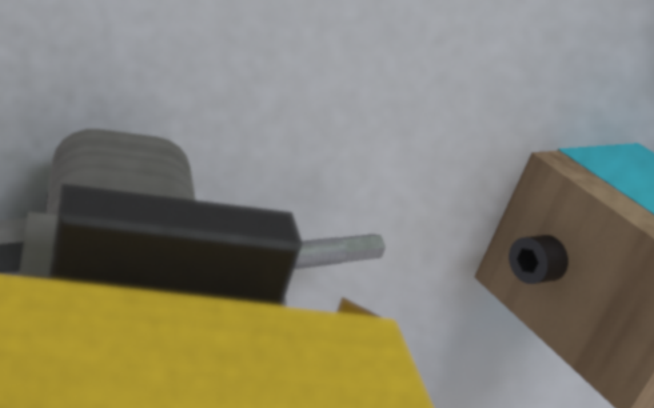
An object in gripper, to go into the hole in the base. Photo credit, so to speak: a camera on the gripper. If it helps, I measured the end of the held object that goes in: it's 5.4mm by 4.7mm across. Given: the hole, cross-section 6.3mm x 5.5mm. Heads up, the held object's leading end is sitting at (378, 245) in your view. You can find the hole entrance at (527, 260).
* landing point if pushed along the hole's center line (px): (535, 226)
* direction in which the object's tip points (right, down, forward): [0.92, -0.06, 0.39]
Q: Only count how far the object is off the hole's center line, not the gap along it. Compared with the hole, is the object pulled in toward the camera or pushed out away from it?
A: Pulled in
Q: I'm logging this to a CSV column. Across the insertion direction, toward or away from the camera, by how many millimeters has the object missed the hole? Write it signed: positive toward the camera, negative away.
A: 4
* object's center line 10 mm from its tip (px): (337, 250)
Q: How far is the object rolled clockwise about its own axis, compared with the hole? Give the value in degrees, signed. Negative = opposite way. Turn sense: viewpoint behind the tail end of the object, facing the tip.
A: 0.0
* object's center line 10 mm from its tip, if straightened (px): (337, 250)
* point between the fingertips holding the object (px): (103, 262)
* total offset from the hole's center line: 0.008 m
